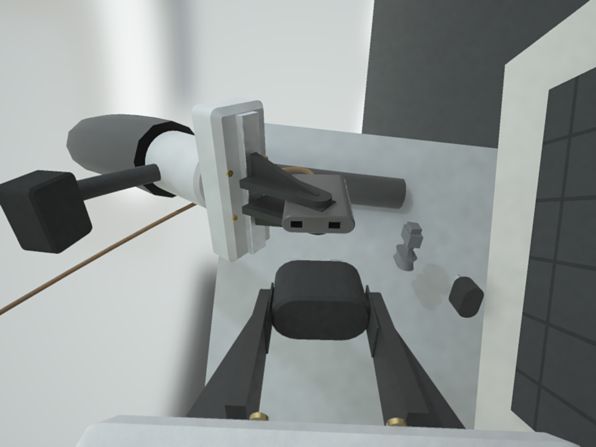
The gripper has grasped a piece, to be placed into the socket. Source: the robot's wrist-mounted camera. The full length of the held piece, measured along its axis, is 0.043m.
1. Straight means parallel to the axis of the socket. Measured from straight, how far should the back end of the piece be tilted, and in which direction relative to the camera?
3°, away from the camera
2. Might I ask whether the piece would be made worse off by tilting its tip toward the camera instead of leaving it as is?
No
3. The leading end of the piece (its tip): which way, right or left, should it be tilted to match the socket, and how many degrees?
Right, 3°
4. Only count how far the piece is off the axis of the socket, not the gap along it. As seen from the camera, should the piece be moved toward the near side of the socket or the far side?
near
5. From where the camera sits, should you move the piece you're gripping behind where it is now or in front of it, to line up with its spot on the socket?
In front
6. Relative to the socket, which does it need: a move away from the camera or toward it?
toward
